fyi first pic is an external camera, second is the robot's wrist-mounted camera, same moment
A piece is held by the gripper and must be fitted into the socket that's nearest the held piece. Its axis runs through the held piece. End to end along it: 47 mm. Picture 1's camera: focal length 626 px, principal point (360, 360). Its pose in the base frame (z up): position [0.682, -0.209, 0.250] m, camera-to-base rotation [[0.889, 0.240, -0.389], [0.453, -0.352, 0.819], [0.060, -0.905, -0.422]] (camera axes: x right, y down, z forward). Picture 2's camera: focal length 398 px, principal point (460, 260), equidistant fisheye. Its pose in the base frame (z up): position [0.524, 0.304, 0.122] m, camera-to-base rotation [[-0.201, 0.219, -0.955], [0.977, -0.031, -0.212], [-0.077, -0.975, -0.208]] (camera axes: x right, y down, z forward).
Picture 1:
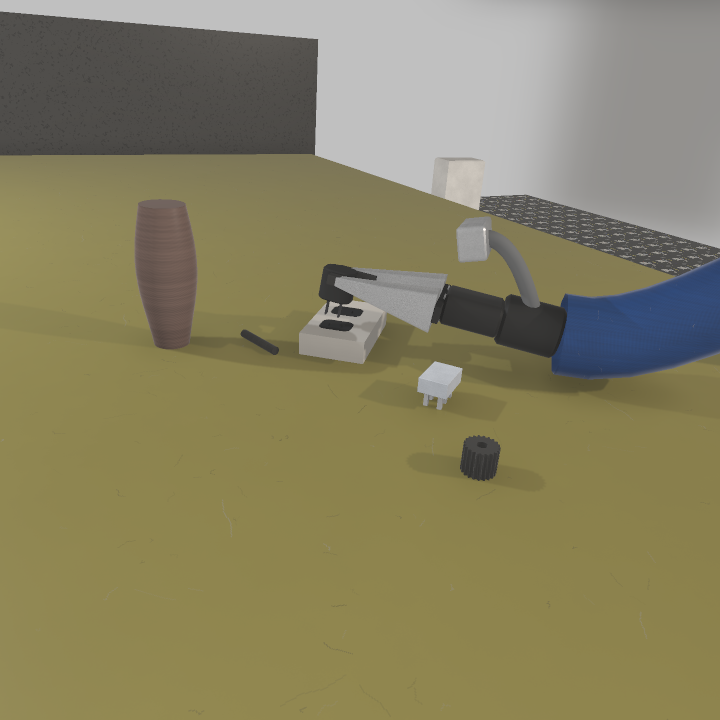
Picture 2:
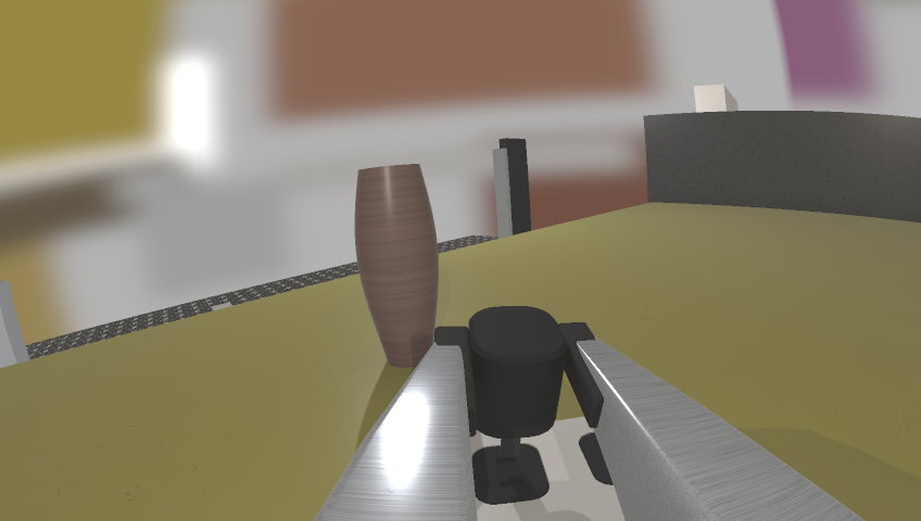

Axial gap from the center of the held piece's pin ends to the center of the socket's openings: 9 mm
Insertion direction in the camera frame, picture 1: [-0.06, 0.90, 0.42]
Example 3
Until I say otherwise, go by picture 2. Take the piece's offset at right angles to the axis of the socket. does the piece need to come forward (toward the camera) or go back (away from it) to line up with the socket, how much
forward, 5 mm
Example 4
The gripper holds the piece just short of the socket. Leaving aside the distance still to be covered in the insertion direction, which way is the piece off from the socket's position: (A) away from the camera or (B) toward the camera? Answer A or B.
A
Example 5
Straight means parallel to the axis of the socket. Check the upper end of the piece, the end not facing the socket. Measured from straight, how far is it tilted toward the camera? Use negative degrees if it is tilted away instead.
7°
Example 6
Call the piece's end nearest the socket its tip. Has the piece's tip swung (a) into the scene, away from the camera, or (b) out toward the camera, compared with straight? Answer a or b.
a
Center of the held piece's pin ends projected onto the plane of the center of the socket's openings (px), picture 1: (331, 324)
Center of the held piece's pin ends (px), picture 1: (332, 315)
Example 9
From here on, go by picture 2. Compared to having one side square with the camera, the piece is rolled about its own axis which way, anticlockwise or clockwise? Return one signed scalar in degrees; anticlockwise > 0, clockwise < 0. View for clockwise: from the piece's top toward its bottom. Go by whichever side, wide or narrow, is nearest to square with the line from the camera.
11
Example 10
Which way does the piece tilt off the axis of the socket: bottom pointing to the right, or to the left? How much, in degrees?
5° left
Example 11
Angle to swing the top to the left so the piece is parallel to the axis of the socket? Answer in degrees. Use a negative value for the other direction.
5
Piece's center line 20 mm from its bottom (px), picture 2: (510, 400)
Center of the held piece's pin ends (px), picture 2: (506, 443)
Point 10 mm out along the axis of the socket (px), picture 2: (508, 450)
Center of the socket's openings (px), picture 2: (508, 471)
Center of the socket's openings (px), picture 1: (336, 325)
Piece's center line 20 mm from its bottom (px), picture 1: (335, 295)
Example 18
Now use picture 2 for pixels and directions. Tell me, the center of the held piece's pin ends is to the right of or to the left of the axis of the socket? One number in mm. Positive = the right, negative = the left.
0
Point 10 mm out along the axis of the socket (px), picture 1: (336, 315)
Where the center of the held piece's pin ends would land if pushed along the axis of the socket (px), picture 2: (507, 462)
